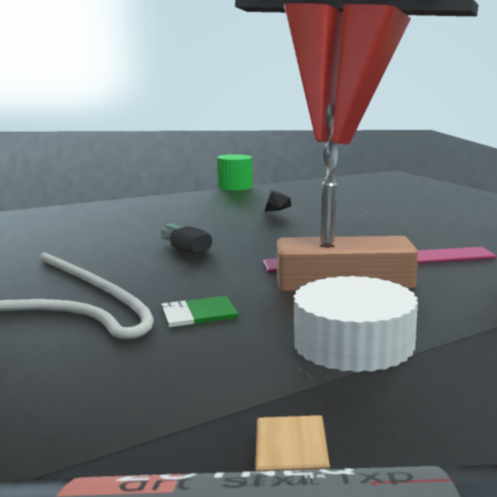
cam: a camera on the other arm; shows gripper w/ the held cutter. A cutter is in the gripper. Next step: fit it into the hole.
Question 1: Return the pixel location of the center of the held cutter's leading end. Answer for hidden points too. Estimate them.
x=327, y=242
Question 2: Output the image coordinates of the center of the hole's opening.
x=327, y=245
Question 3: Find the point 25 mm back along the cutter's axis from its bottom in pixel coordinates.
x=328, y=197
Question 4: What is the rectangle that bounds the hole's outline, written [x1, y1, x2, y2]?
[319, 243, 334, 247]
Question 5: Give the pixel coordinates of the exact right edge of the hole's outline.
x=334, y=245
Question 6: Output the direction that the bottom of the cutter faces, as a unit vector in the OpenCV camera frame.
[-0.04, 0.96, 0.29]
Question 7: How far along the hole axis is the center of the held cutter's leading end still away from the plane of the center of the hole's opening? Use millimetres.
1.9 mm
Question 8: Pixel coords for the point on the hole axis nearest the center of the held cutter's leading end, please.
x=327, y=242
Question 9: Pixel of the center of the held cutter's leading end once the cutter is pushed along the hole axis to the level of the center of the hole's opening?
x=327, y=245
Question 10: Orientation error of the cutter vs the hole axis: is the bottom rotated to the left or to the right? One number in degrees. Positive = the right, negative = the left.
-1.0
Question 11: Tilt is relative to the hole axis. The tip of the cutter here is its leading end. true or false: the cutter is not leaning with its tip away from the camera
false
